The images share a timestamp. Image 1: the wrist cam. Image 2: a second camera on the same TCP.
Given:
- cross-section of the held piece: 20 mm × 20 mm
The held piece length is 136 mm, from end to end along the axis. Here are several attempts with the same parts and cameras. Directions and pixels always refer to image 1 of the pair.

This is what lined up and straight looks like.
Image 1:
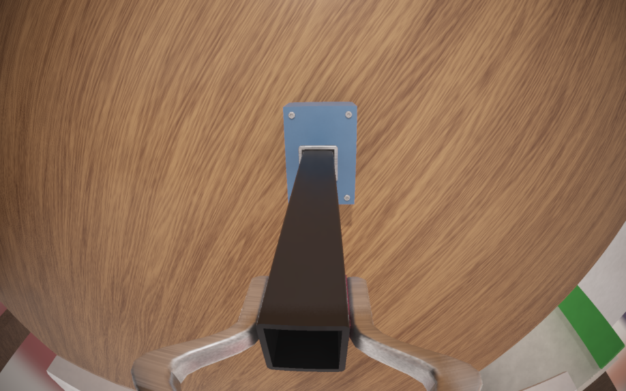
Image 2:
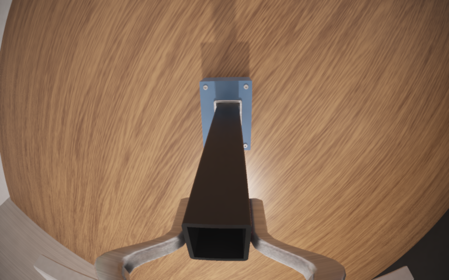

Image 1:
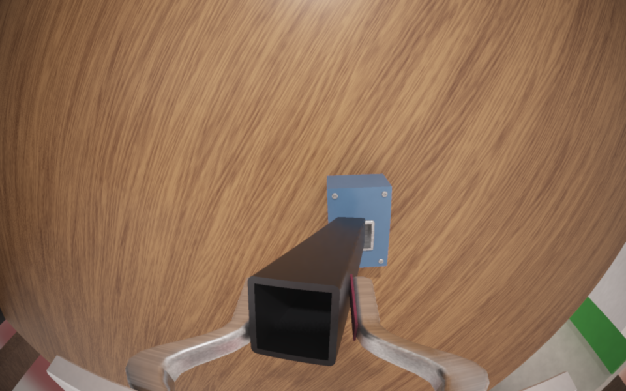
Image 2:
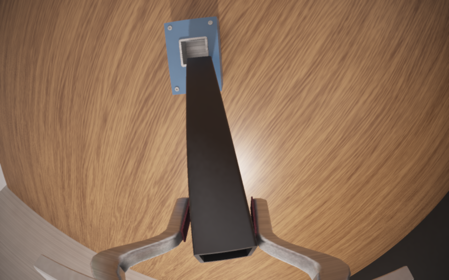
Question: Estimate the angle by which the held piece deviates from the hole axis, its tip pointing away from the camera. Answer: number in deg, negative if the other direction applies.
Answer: 21
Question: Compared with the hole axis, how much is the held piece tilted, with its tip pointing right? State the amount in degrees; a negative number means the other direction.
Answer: 6
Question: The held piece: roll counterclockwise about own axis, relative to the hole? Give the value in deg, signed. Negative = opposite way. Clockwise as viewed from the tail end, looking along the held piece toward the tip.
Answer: -2
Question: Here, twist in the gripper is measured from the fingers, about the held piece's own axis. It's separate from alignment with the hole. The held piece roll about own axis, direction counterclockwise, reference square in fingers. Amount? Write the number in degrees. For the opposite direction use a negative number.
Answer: -2
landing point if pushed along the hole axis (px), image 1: (348, 221)
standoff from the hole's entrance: 0.0163 m

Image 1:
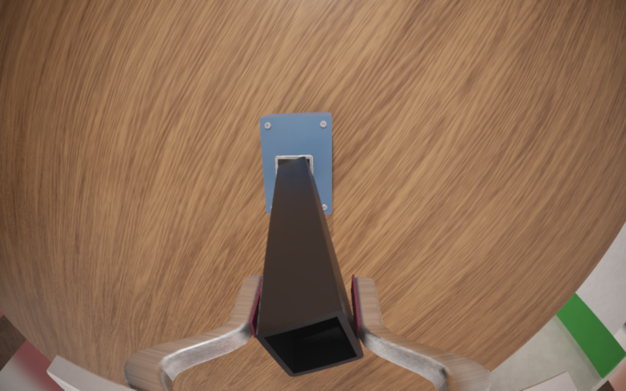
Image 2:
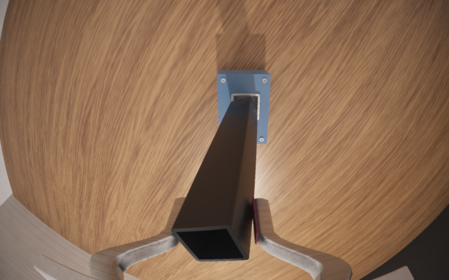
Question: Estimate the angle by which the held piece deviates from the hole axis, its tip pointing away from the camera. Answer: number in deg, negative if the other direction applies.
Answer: 2
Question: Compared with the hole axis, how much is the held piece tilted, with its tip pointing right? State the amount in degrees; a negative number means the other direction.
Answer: -7
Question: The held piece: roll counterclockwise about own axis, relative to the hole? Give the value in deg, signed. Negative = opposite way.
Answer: 19
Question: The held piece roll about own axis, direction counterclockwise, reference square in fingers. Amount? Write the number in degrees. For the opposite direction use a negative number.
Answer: 19
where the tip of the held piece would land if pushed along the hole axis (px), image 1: (296, 173)
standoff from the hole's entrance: 0.0023 m

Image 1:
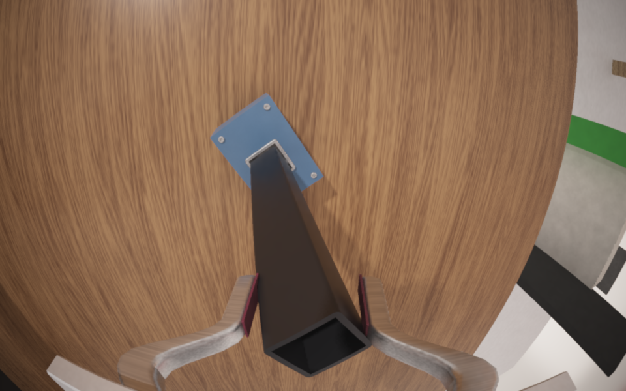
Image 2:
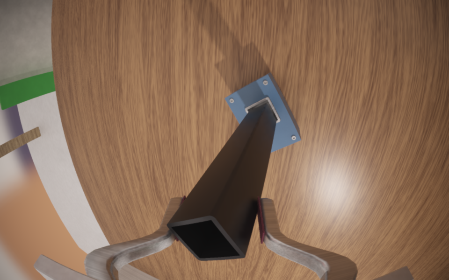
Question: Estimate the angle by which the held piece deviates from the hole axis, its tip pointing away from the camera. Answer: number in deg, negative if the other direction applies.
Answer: 0
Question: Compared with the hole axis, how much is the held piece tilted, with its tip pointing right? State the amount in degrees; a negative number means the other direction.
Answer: 0
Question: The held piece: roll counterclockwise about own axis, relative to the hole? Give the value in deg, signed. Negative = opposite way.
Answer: 0
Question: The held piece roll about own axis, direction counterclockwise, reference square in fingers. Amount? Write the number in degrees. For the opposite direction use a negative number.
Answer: 31
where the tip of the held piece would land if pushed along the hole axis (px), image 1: (270, 164)
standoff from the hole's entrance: 0.0053 m

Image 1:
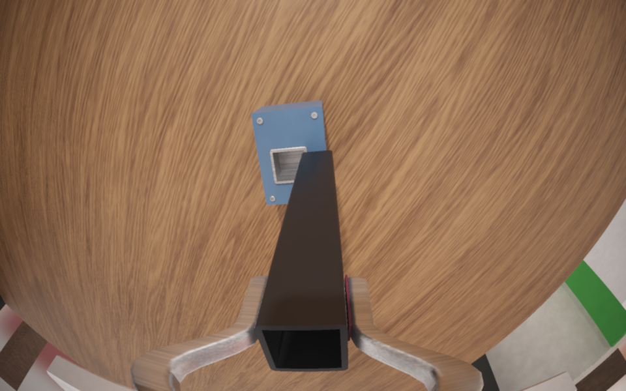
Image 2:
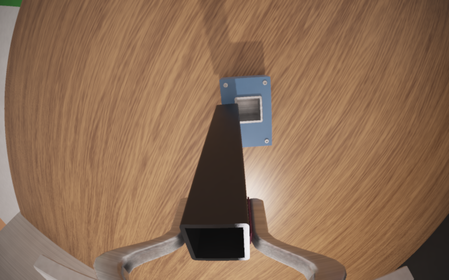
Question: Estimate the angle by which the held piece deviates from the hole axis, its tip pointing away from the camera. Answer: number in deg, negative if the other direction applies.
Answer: 2
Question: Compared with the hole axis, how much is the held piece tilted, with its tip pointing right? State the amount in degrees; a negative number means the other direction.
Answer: 1
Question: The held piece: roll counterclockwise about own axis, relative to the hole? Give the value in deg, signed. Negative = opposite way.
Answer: 0
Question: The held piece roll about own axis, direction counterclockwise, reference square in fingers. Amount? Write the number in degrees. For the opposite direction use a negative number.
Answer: 4
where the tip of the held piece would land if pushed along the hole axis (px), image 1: (318, 162)
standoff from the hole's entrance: 0.0069 m
